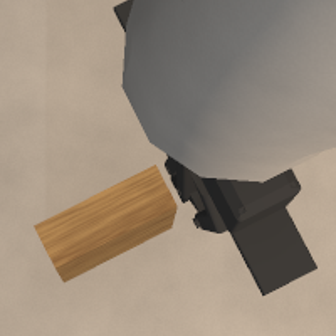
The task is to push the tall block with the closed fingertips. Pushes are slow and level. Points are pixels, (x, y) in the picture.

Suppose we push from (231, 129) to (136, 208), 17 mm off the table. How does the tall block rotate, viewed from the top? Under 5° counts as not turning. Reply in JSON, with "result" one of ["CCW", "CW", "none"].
{"result": "none"}
